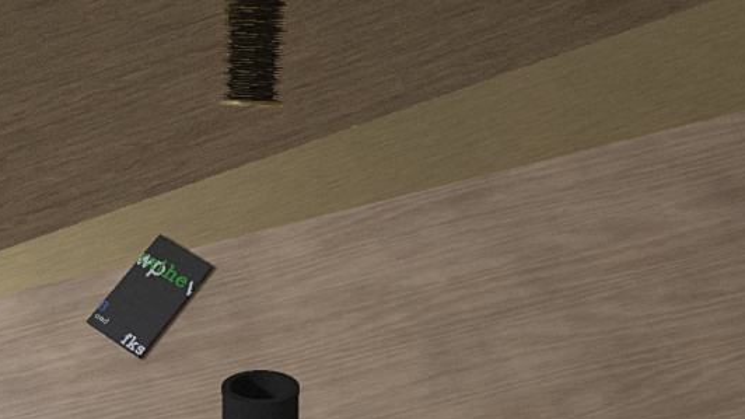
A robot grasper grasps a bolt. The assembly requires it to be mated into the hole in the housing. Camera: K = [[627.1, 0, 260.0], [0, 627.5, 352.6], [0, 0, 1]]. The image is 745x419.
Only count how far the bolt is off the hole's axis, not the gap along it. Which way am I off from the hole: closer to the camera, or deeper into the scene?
Deeper into the scene.

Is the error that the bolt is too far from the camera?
Yes

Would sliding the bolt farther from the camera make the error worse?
Yes

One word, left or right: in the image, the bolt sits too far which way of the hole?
left

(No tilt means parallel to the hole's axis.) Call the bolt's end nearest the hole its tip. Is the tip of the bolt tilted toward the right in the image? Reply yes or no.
no

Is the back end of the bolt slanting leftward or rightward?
It slants rightward.
